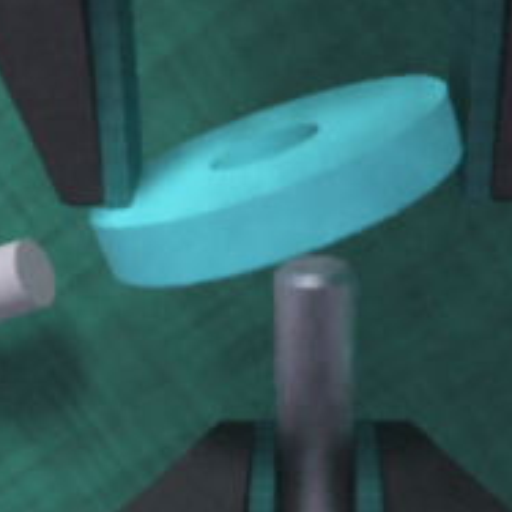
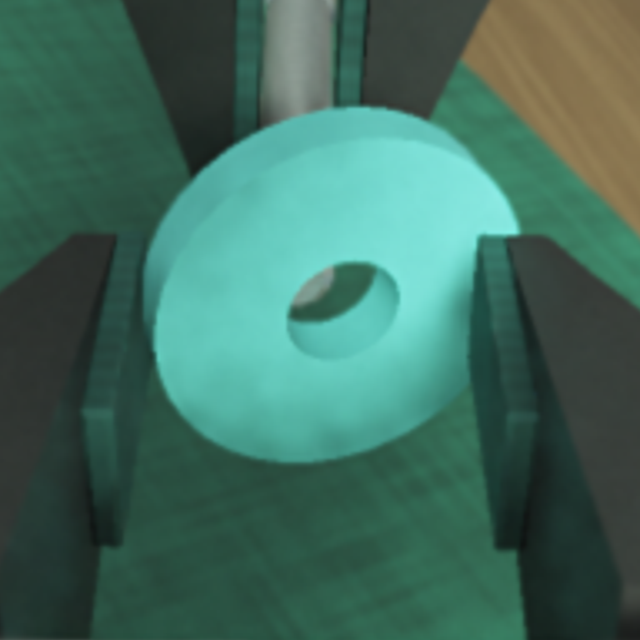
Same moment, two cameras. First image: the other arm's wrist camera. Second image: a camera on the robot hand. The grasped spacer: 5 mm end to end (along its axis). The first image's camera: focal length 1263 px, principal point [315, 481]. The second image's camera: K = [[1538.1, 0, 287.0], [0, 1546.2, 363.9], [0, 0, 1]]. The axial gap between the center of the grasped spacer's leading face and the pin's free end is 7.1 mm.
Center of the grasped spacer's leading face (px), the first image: [285, 206]
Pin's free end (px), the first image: [315, 265]
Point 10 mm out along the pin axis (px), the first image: [315, 158]
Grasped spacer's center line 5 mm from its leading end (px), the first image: [266, 151]
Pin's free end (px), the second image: [290, 277]
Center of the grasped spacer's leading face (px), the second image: [322, 275]
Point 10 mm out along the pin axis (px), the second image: [289, 342]
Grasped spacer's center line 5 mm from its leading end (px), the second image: [341, 308]
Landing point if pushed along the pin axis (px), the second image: [322, 231]
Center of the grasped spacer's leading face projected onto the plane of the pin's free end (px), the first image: [286, 283]

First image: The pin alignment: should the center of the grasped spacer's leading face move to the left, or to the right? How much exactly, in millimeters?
Right, 2.7 mm

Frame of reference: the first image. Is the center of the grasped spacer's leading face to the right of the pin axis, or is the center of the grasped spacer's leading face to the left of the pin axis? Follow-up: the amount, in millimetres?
Left, 2.7 mm

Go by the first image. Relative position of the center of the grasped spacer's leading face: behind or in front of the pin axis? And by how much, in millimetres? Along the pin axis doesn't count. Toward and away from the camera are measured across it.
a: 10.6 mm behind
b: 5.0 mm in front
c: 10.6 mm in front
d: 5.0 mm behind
b

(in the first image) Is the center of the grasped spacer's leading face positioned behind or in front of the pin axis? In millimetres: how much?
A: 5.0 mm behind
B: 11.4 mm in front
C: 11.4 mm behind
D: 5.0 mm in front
D

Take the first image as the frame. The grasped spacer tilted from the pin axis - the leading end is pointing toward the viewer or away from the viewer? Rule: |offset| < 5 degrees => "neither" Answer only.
neither

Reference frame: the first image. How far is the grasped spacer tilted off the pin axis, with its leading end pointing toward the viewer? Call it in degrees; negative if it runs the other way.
0.4

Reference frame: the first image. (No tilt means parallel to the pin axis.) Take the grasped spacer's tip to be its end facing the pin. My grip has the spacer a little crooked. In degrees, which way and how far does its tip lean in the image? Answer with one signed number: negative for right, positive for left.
-18.6°
